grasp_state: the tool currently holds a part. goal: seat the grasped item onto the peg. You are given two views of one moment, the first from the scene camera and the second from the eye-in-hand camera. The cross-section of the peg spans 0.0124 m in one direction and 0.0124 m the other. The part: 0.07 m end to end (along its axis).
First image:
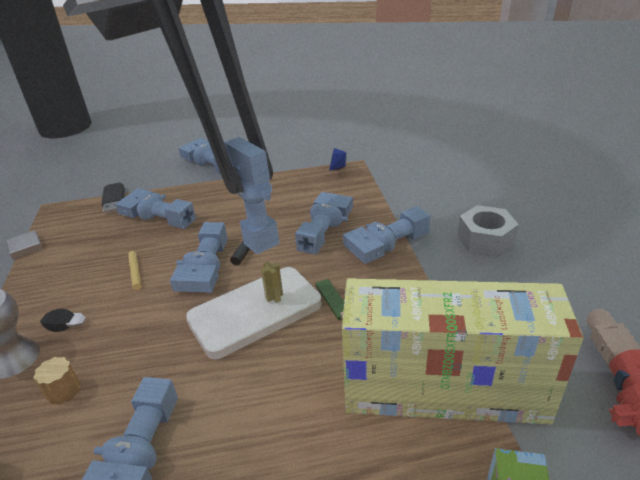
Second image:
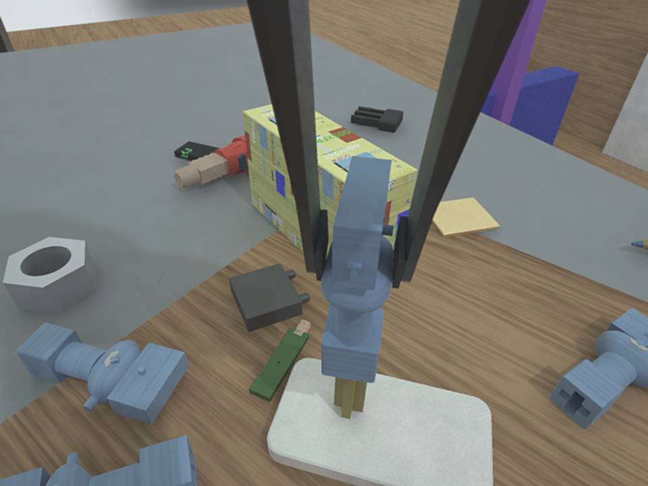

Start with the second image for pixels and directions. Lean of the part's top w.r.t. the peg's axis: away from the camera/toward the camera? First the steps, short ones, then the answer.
If it were straight, the part would be seen about 37° from end-on
It's seen about 34° from end-on
Its top leans 37 - 34 = 3° toward the camera, so its lower end points away from the camera
=> Toward

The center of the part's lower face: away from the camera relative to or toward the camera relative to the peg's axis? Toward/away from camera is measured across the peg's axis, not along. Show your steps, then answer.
The second image: lower end at (351, 356), peg at (353, 363)
The first image: lower end at (261, 243), peg at (269, 265)
Let g be the gap along the axis, d the offset away from the second image's camera, and s the offset to the right in the second image
s ≈ -0.9 mm
In the second image it looks 2.0 mm out along the axis: 0.59 g + 0.81 d = 2.0
In the first image it looks 15.2 mm out along the axis: 0.78 g - 0.54 d - 0.32 s = 15.2
Solving: g = 13.8 mm, d = -7.6 mm
=> Toward

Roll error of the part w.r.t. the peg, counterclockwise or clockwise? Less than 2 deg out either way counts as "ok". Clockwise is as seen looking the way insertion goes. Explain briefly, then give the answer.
Across its lower end, its midline runs from (325, 352) to (377, 361)
Matched to the peg, that would run from (325, 350) to (376, 362)
So it's rolled about 5° counterclockwise
=> Counterclockwise

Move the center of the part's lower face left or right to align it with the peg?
Right
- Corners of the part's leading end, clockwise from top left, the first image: (243, 243), (265, 232), (280, 243), (257, 254)
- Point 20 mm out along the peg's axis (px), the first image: (266, 241)
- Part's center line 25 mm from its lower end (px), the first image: (255, 211)
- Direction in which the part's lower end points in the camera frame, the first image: [0.08, 0.82, 0.57]
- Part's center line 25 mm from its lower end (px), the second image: (355, 310)
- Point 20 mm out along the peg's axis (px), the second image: (356, 328)
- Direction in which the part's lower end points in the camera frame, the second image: [0.00, 0.74, 0.67]
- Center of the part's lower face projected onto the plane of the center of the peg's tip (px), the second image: (348, 380)
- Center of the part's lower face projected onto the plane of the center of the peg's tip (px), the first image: (264, 259)

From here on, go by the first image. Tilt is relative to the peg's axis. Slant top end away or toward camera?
toward

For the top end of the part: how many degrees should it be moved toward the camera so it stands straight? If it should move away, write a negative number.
+2°
